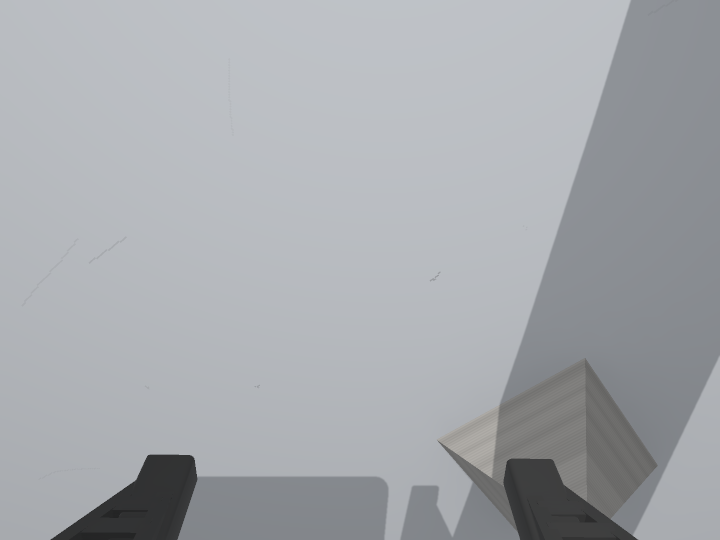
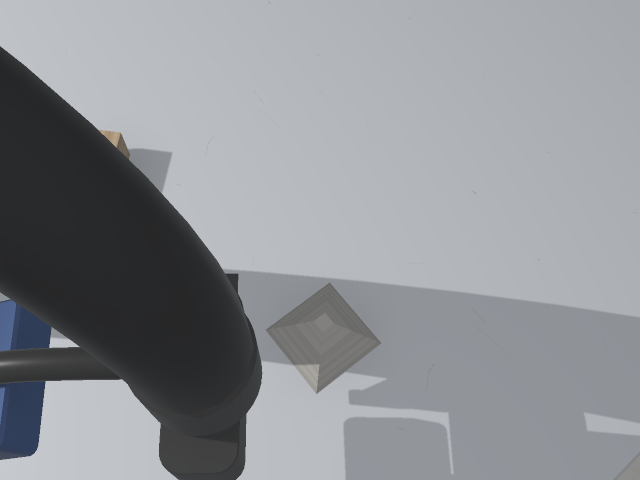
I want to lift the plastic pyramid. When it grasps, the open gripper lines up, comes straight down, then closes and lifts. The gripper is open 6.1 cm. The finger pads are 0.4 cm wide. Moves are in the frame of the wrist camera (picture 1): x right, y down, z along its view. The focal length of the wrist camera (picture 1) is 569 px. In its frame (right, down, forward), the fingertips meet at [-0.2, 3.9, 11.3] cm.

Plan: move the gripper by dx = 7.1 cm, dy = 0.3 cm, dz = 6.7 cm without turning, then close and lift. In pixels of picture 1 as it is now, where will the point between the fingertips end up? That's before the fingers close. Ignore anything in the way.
[578, 403]

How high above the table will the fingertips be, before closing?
0.8 cm

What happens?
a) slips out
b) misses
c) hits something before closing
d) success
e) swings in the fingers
a
